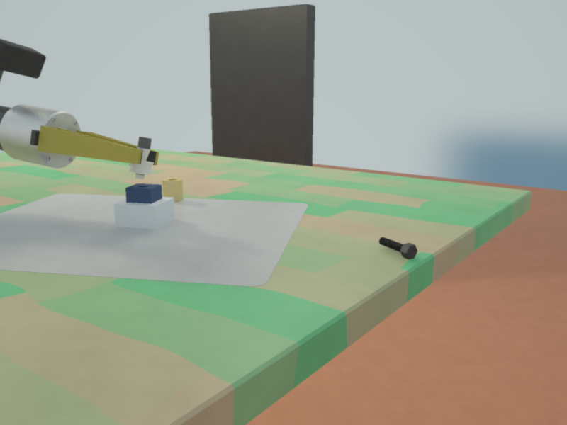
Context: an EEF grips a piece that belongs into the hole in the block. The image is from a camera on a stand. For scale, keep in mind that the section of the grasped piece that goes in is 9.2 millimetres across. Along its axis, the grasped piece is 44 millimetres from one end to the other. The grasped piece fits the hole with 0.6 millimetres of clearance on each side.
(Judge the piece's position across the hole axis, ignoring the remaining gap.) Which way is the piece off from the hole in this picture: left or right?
left

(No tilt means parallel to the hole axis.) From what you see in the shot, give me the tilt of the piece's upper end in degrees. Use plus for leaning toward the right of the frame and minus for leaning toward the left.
11.2°

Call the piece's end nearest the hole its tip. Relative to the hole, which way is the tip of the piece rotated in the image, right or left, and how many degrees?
Left, 11.2 degrees

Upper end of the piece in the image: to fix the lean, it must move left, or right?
left
